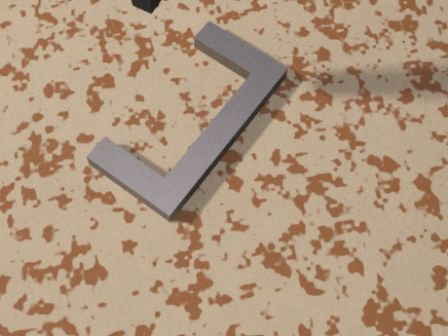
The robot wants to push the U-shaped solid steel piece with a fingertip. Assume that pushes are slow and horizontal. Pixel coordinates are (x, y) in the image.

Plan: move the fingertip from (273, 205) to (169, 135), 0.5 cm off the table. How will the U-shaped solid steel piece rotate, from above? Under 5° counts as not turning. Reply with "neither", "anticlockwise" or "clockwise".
clockwise

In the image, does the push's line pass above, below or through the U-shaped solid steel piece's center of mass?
Below it

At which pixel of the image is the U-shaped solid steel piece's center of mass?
(203, 123)
